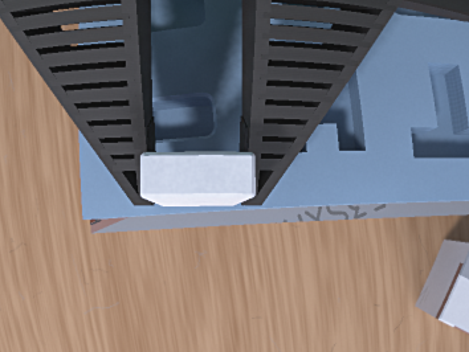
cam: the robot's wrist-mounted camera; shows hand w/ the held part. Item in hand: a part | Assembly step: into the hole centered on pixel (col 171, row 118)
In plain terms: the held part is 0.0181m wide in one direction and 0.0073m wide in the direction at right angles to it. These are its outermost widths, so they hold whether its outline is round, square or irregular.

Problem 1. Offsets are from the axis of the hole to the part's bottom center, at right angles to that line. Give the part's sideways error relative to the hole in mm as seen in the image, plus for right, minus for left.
+7.2 mm
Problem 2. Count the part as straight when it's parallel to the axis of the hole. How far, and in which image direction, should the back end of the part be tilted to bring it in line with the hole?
7.5° to the left
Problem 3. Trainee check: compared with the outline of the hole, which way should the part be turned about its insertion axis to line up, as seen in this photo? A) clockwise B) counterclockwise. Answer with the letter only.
B
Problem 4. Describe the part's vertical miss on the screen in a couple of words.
Too far down
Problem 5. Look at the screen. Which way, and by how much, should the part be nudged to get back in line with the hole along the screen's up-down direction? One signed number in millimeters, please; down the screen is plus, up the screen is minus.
-19.2 mm
